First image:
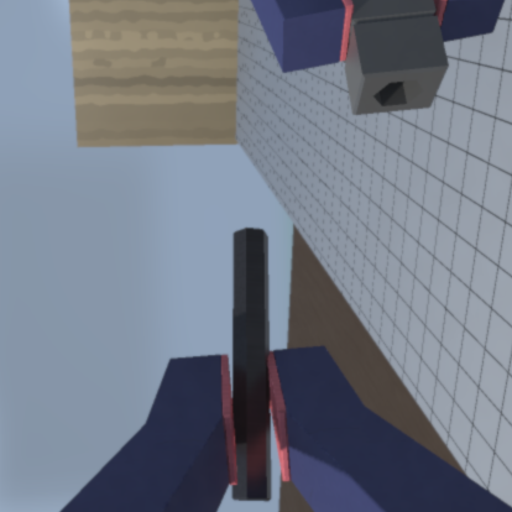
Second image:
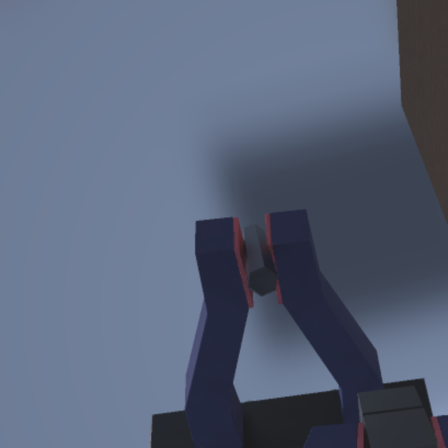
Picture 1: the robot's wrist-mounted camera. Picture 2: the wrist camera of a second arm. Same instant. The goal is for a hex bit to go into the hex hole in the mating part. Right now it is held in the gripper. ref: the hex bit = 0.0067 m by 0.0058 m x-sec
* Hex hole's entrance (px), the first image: (398, 93)
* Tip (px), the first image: (250, 232)
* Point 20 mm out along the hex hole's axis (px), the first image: (423, 217)
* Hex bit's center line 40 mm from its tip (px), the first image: (251, 461)
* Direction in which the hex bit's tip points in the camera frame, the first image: [0.02, -0.93, 0.37]
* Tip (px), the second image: (262, 282)
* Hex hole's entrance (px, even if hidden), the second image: (387, 411)
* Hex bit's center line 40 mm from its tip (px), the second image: (254, 239)
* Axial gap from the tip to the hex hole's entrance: 8.9 mm
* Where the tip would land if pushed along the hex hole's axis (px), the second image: (261, 296)
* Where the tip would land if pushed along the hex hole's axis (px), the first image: (246, 188)
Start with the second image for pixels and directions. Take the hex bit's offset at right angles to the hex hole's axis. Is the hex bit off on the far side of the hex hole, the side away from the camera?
No
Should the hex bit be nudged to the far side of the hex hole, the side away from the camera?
Yes
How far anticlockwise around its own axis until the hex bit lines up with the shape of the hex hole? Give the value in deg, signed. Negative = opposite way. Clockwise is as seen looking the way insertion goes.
17
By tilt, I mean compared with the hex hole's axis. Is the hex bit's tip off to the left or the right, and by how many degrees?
The right, 5°
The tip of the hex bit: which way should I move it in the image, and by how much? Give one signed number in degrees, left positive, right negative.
5°
